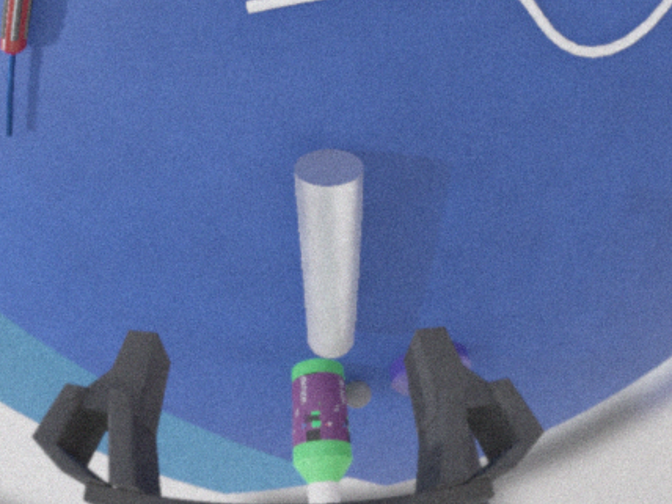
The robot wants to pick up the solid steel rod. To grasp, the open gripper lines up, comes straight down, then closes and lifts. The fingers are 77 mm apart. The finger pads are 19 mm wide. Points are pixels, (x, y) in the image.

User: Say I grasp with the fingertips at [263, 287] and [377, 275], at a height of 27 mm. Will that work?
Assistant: No.
